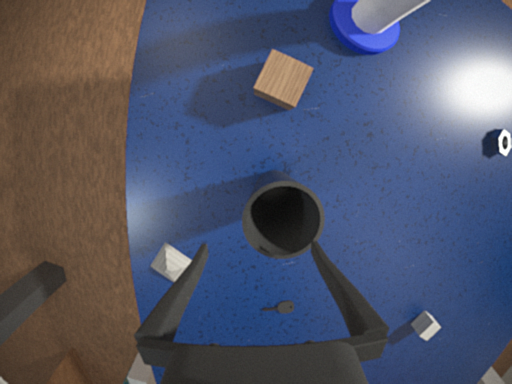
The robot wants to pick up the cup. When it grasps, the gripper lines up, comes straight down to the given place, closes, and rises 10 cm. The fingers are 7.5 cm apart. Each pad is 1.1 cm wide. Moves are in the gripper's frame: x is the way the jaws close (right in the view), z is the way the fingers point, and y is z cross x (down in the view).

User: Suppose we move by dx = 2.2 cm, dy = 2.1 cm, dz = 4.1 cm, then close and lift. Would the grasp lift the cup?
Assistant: No
